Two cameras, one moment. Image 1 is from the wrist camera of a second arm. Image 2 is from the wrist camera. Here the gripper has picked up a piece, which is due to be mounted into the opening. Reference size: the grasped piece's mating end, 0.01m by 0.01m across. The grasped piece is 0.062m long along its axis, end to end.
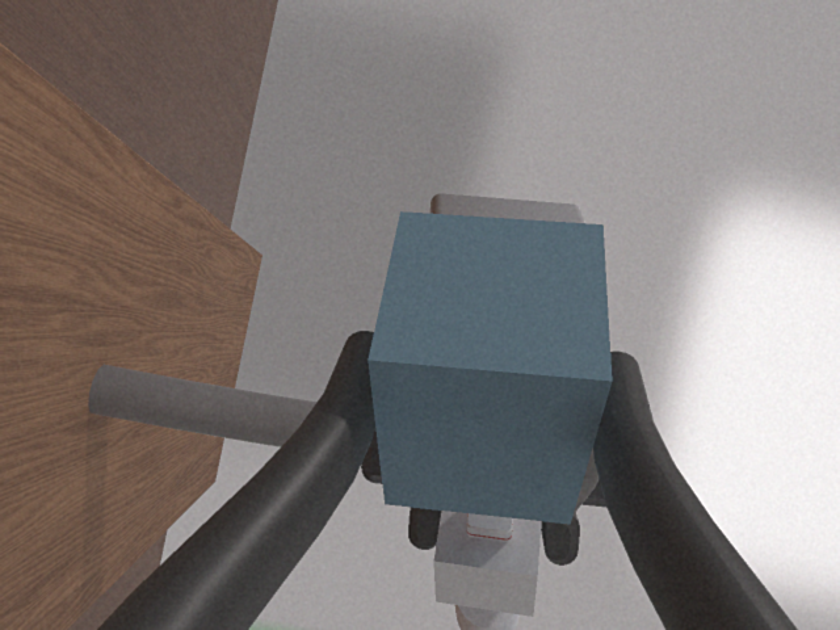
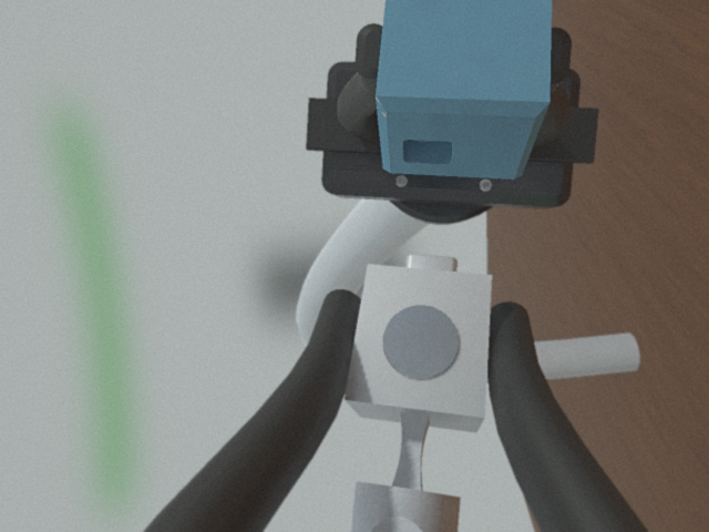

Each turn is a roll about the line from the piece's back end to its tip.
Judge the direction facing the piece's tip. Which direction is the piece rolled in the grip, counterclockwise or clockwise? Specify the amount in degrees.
Clockwise, 3 deg
